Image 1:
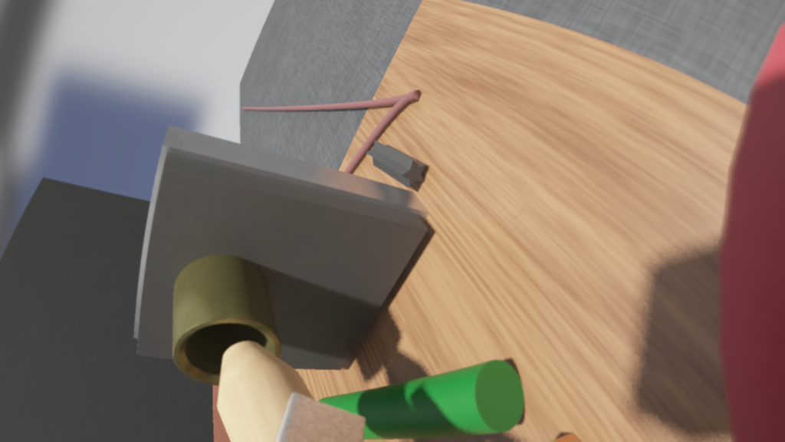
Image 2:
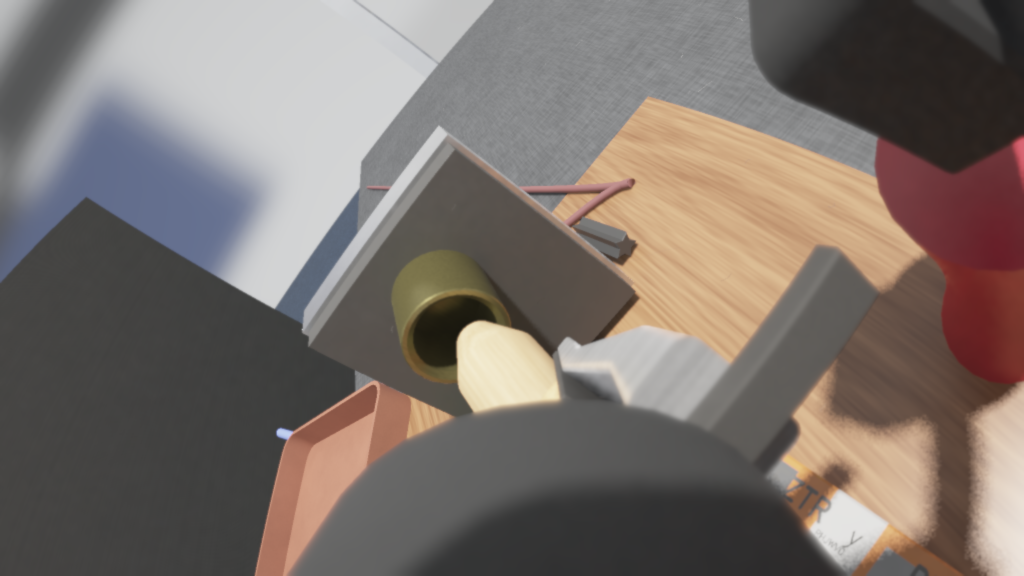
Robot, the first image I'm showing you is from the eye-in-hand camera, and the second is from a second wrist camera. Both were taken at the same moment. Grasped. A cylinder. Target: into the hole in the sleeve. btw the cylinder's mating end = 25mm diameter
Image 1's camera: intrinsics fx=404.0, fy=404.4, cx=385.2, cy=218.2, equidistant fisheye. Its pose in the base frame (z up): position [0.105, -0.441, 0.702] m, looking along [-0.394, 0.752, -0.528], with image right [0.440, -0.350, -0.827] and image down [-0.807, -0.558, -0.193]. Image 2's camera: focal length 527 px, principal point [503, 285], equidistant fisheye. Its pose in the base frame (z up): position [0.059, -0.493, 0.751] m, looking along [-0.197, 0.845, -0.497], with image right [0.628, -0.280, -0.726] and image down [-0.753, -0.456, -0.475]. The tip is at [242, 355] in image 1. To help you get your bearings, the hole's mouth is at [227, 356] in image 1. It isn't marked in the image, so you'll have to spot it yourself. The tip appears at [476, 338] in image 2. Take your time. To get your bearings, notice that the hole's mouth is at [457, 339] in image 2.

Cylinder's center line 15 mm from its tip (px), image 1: [260, 395]
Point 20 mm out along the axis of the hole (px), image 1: [235, 413]
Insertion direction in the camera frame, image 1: [-0.35, -0.56, 0.75]
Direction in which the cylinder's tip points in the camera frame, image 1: [-0.54, -0.52, 0.66]
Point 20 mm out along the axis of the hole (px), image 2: [473, 379]
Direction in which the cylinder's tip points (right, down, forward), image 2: [-0.47, -0.48, 0.74]
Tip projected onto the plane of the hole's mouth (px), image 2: [474, 334]
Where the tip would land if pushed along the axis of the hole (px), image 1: [241, 348]

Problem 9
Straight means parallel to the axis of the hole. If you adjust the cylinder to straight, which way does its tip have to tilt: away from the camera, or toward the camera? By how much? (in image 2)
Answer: Away from the camera, 7.1 degrees

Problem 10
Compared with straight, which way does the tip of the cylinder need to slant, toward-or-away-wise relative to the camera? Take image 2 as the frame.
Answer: Away from the camera

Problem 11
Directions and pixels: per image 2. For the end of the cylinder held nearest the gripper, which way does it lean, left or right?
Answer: right

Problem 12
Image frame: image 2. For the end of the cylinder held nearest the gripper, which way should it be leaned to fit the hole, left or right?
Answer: left

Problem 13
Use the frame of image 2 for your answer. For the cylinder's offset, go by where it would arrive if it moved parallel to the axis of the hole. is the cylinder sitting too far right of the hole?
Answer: yes

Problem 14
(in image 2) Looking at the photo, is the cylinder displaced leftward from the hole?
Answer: No

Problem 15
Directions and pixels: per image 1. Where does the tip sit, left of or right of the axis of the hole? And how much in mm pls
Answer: Right, 4.4 mm

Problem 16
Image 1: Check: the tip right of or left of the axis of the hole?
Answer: Right

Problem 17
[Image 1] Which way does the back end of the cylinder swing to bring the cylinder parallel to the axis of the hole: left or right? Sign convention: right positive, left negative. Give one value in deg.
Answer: -12.2
